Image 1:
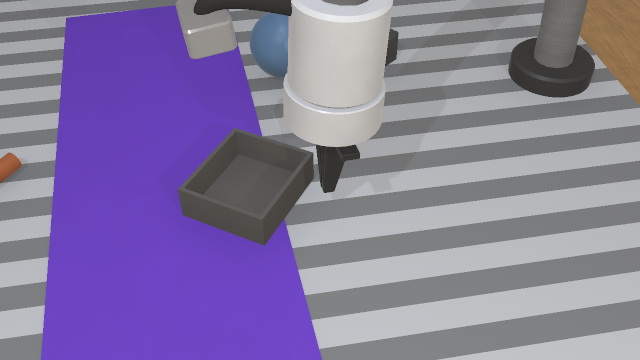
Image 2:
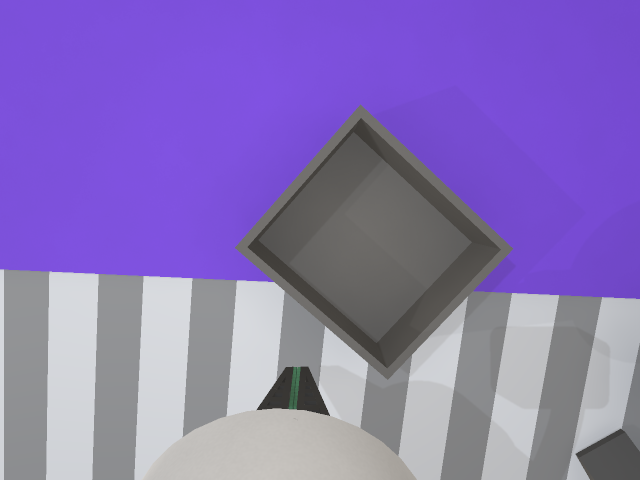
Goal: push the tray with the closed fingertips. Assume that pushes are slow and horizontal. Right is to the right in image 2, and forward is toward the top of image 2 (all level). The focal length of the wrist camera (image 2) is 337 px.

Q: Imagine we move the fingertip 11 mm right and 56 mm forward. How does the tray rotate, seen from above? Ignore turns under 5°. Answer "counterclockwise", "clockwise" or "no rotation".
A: clockwise

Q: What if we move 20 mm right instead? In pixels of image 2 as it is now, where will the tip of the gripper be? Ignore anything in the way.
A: (339, 375)
